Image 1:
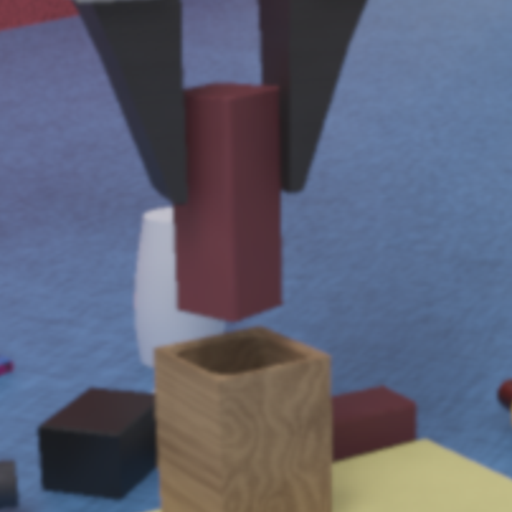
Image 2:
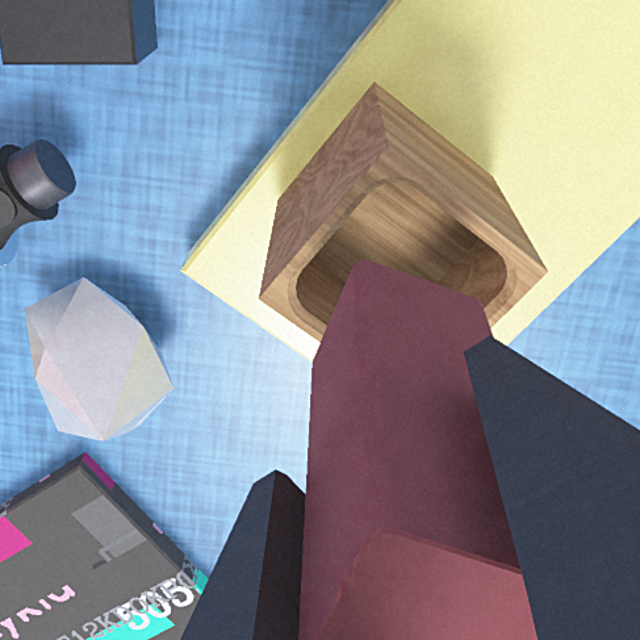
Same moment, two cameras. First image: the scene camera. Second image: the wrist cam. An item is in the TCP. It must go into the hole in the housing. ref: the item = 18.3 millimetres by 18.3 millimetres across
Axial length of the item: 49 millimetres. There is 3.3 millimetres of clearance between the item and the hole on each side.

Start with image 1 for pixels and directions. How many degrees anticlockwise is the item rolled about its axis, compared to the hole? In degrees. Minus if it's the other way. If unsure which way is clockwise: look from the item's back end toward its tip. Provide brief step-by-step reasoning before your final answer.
Across its tip, its midline runs from (200, 301) to (260, 314)
Matched to the hole, that would run from (209, 298) to (251, 316)
So it's rolled about 18° anticlockwise
=> 18
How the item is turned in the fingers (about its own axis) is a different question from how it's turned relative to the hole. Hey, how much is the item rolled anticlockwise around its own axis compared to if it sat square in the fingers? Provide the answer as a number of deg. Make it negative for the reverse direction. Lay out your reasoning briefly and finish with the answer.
Across its tip, its midline runs from (200, 301) to (260, 314)
Square in the fingers, that would run from (218, 297) to (242, 318)
So it's rolled about 32° anticlockwise
=> 32
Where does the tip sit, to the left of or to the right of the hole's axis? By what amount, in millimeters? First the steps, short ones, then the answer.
Tip at (230, 307), hole at (240, 351)
Gap along the axis ≈ 11.1 mm
Pushed straight in, it lands at (231, 353)
Its miss has a component of 9.2 px to the left
Scale that way ≈ 4.33 px/mm
Offset = 9.2 / 4.33 = 2.1 mm
=> left, 2.1 mm
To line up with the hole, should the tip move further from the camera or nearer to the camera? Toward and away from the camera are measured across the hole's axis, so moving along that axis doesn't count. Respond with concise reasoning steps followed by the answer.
Image 1: tip at (230, 307), hole at (240, 351)
Image 2: tip at (395, 335), hole at (400, 285)
Let g be the gap along the axis, d the offset away from image 1's camera, and s the offset to the right in image 1
s ≈ -2.1 mm
In image 1 it looks 10.1 mm out along the axis: 0.95 g + 0.31 d = 10.1
In image 2 it looks 6.5 mm out along the axis: 0.44 g - 0.89 d - 0.15 s = 6.5
Solving: g = 11.1 mm, d = -1.5 mm
=> further
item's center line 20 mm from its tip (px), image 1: (227, 221)
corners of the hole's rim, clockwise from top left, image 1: (167, 348), (257, 329), (315, 355), (222, 376)
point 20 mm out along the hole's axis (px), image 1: (238, 267)
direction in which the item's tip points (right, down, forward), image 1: [0.04, 0.94, 0.34]
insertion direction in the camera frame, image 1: [0.04, 0.94, 0.33]
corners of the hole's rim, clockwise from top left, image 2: (390, 170), (523, 274), (409, 388), (281, 297)
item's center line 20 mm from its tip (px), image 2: (407, 423)
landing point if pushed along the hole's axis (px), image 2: (390, 298)
